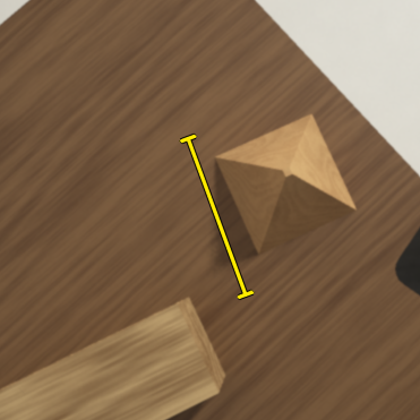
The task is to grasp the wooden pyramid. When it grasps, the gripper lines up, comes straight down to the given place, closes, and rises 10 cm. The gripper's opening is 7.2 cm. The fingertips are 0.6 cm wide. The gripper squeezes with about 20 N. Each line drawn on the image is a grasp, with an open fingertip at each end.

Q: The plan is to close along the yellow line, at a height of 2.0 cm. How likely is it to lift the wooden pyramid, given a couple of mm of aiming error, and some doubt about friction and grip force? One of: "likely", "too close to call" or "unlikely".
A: unlikely
